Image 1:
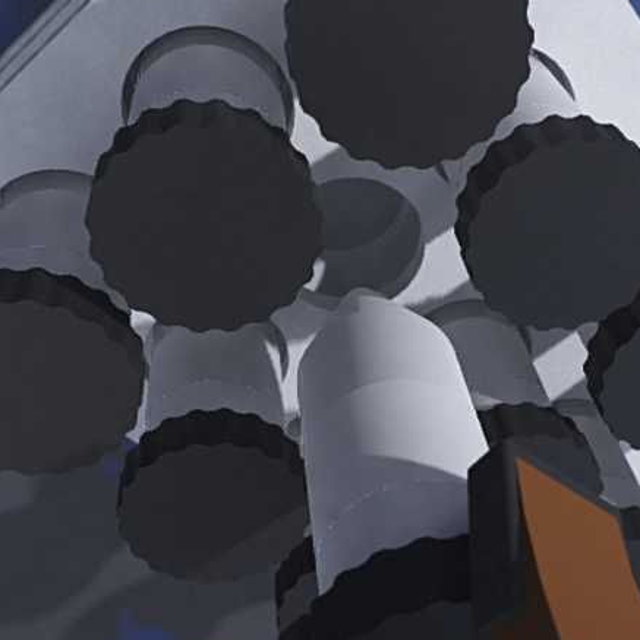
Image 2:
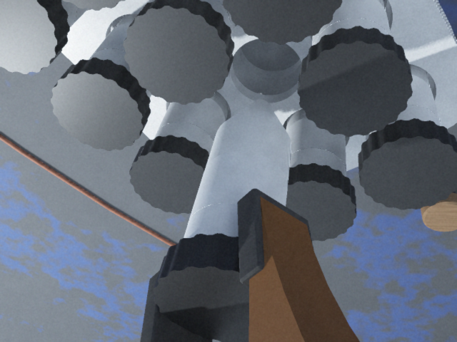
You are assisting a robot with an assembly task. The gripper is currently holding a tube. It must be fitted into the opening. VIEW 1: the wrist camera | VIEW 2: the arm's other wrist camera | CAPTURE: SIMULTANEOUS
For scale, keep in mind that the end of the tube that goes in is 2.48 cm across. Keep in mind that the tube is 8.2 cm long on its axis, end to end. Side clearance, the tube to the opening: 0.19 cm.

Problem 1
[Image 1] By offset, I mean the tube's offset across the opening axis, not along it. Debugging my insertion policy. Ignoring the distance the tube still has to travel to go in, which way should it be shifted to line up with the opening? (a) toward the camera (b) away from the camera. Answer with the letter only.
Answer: b

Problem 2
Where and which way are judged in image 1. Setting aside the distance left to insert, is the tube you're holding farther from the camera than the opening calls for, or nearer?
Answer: Nearer
